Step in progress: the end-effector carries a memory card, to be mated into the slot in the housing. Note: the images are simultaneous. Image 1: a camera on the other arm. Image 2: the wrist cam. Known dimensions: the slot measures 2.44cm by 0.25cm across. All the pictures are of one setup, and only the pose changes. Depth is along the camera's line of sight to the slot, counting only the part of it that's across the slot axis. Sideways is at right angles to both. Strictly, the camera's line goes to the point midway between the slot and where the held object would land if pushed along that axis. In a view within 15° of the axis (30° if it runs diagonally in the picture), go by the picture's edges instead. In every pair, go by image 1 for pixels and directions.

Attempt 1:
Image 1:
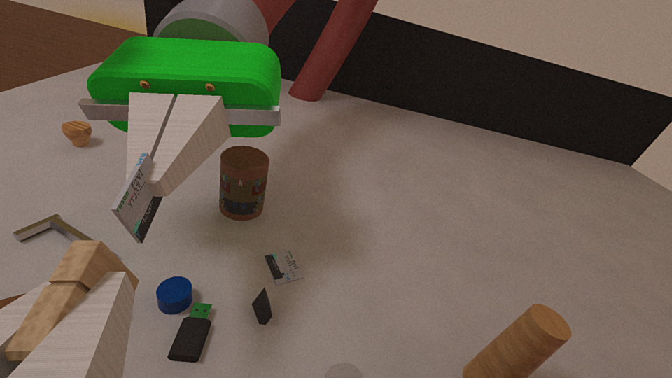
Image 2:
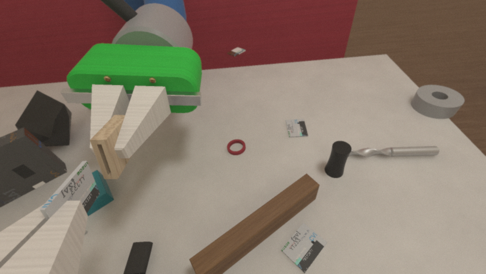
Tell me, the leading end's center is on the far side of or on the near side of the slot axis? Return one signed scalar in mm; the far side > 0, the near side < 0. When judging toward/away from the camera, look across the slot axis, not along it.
0.0
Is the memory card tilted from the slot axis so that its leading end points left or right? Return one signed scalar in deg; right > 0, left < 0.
0
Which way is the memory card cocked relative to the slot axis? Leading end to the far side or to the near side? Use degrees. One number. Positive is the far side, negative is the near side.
0
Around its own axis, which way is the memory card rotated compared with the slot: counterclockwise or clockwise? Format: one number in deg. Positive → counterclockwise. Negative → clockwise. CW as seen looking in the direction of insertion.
0
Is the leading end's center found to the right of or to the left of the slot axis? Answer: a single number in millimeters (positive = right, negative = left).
0.0
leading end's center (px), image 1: (127, 227)
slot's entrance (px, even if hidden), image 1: (109, 262)
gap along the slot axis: 15.5 mm

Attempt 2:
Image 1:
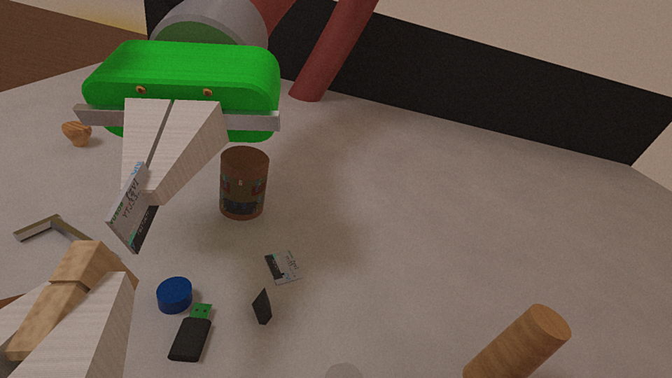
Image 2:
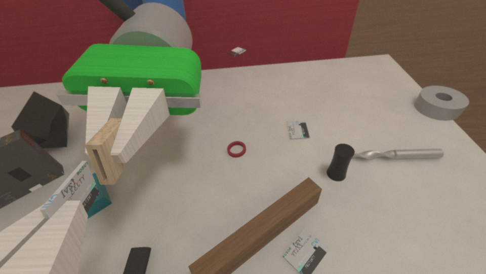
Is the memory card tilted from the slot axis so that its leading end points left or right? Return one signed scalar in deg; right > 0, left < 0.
0
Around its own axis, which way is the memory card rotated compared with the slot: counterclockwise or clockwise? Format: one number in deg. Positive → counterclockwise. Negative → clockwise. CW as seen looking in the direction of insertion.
0
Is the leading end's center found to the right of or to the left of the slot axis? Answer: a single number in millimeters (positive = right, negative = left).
0.2
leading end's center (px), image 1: (122, 239)
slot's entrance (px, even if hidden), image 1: (109, 262)
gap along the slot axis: 10.0 mm

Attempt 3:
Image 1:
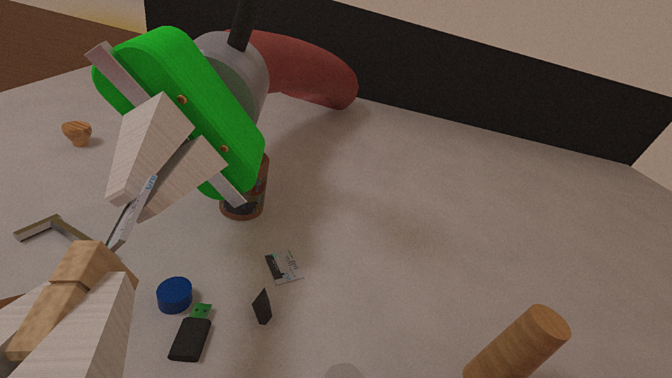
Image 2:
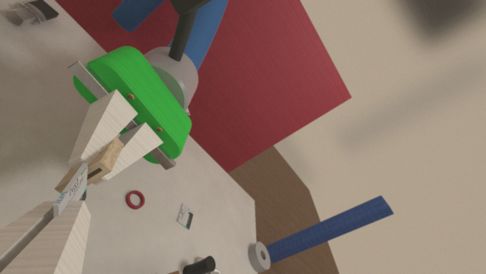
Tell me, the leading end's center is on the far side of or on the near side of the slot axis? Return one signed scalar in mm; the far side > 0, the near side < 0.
-1.9
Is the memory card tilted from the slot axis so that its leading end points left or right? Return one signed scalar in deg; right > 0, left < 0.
0
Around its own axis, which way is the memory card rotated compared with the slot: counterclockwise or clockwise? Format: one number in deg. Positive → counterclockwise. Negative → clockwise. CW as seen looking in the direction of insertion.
44
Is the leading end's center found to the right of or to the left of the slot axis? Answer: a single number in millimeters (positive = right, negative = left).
-1.4
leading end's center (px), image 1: (109, 253)
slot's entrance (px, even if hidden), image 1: (109, 262)
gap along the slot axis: 2.7 mm
